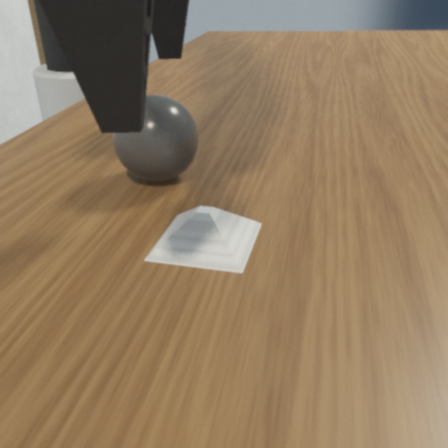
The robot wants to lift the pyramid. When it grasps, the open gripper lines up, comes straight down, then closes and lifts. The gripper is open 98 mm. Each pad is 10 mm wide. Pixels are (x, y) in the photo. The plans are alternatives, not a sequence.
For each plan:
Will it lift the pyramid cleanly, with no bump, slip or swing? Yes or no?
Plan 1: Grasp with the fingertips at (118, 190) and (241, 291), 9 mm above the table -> No
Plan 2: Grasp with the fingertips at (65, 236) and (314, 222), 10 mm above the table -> No
